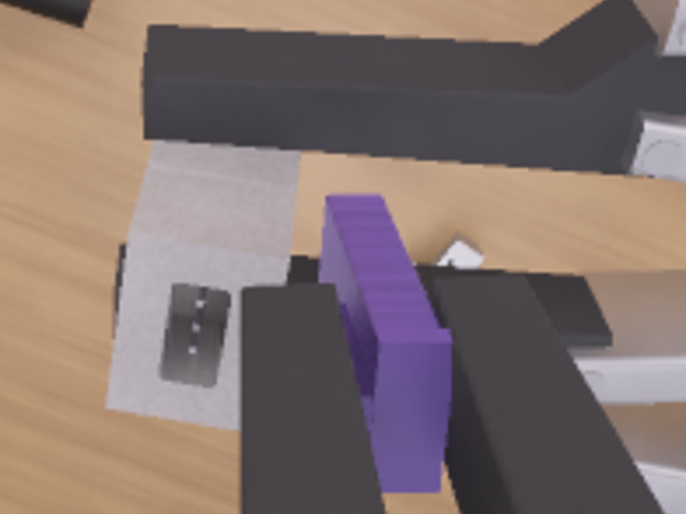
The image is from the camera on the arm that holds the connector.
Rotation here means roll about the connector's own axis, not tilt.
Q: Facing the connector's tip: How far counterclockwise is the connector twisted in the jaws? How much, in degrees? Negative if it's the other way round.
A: 5
